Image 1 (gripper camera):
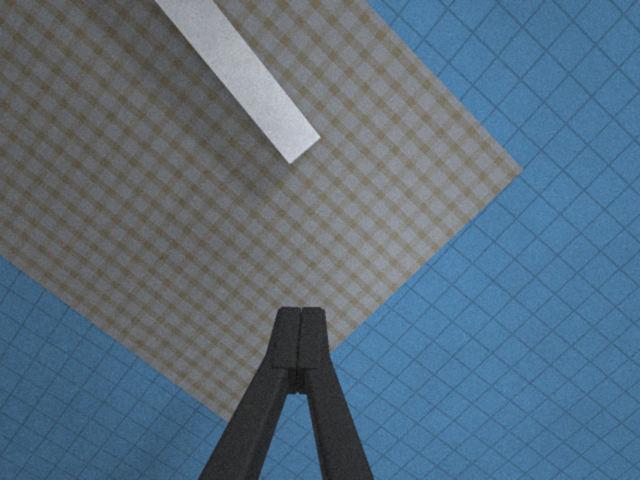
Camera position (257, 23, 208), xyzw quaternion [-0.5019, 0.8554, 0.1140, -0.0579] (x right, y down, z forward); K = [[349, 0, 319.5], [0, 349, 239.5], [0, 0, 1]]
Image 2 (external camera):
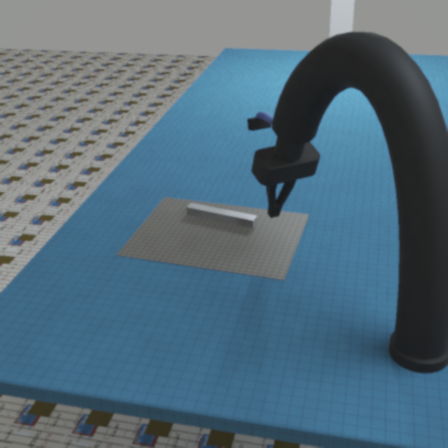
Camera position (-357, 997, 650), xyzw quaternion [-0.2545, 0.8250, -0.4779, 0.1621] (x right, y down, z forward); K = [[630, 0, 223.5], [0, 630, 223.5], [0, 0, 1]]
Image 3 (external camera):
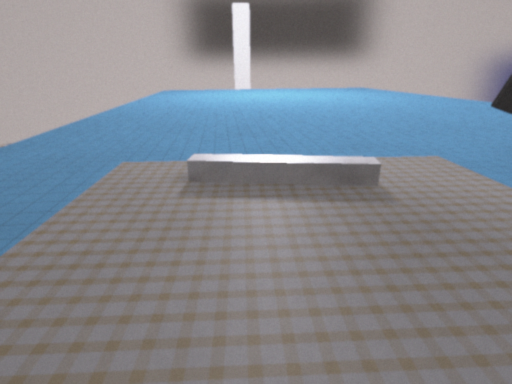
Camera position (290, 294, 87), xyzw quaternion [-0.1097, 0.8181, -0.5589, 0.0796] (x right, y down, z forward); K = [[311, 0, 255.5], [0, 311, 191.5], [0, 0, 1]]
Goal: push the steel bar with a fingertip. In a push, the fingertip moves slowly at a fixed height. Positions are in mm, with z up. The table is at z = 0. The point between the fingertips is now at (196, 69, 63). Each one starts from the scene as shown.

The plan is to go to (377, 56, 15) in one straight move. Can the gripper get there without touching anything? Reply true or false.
false

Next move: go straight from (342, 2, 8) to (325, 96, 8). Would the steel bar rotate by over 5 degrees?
Yes.

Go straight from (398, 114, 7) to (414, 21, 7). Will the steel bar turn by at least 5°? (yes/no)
yes

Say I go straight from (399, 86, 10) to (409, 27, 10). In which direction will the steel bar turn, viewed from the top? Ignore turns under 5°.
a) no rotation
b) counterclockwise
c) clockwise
c

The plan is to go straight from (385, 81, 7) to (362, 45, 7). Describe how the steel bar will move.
It slides, and turns clockwise by about 20° (seen from above).

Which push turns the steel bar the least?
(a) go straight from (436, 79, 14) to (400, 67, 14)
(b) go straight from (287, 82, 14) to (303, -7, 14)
(a)

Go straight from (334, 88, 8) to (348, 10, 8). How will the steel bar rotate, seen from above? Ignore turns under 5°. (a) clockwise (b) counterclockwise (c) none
a

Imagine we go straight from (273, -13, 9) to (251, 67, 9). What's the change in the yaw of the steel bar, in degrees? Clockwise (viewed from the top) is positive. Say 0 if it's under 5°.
28
